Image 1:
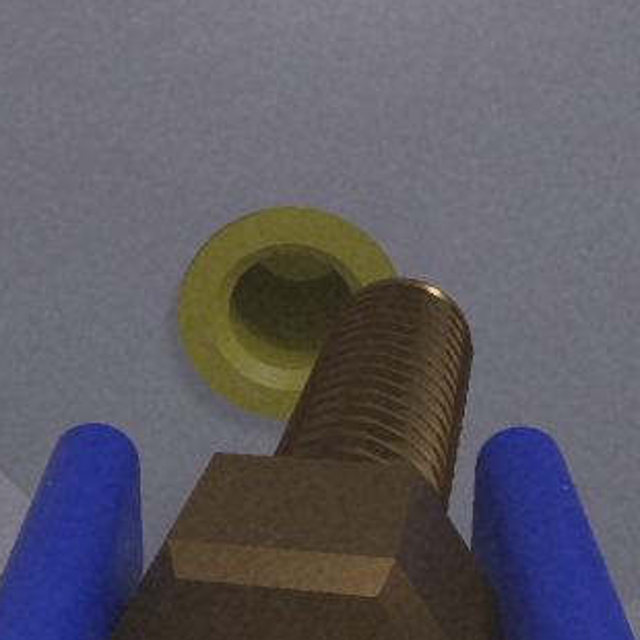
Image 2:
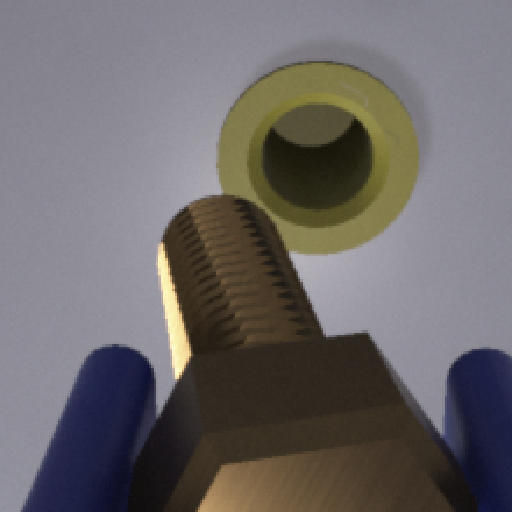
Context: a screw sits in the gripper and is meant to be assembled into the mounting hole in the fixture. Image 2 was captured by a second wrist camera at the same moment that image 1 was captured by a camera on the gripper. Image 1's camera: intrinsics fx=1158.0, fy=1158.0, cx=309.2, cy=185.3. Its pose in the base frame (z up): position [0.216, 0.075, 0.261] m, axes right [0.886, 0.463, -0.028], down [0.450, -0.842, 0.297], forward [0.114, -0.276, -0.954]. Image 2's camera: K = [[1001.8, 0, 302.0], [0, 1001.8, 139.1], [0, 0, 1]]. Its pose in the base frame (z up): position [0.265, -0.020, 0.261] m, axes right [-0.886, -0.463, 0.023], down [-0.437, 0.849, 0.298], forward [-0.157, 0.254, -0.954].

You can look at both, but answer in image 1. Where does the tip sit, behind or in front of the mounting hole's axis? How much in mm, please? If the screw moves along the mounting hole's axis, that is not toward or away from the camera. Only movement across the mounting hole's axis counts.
5.5 mm in front
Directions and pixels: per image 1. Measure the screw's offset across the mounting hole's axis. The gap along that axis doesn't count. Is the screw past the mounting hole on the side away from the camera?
No
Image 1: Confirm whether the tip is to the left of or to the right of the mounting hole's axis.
Right
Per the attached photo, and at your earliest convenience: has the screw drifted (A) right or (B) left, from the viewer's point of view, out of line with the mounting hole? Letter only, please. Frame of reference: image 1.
A
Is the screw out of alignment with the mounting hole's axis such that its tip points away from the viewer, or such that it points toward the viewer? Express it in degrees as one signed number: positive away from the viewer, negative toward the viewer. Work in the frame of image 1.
0
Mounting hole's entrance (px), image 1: (291, 318)
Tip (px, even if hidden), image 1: (403, 340)
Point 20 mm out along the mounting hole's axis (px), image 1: (283, 391)
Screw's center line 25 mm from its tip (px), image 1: (368, 453)
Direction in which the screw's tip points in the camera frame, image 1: [0.20, -0.29, 0.94]
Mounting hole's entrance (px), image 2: (318, 161)
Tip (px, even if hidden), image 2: (219, 249)
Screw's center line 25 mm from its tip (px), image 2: (247, 344)
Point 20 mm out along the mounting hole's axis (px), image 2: (324, 212)
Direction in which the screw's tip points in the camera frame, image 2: [-0.20, -0.29, 0.94]
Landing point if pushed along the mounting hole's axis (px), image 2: (226, 199)
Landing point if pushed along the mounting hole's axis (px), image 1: (395, 278)
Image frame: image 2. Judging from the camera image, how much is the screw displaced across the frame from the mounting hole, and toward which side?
13.2 mm toward the left
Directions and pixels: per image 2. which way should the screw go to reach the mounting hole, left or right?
right
